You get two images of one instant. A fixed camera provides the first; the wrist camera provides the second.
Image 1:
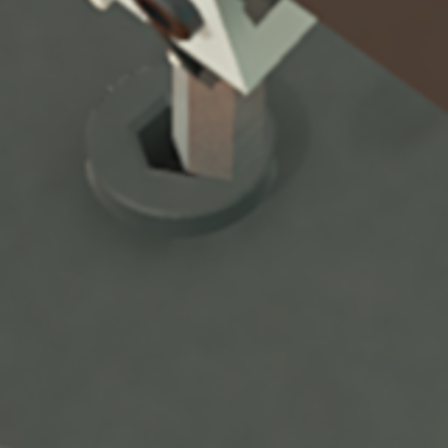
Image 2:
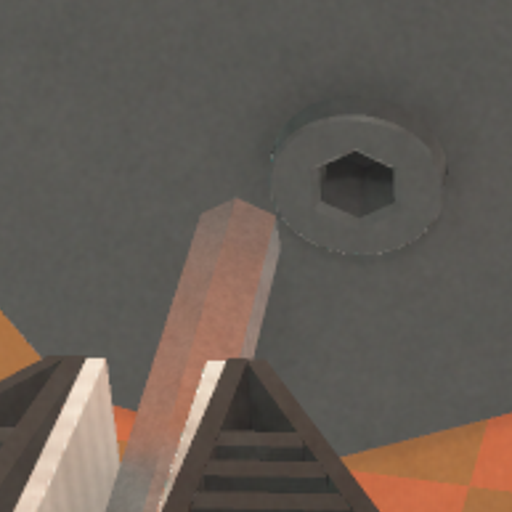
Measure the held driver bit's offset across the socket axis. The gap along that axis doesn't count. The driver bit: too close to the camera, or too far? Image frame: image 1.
Too close
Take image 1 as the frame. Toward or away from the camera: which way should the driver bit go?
Away from the camera
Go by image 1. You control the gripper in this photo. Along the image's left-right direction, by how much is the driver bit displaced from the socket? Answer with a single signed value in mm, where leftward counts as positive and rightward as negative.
-3 mm
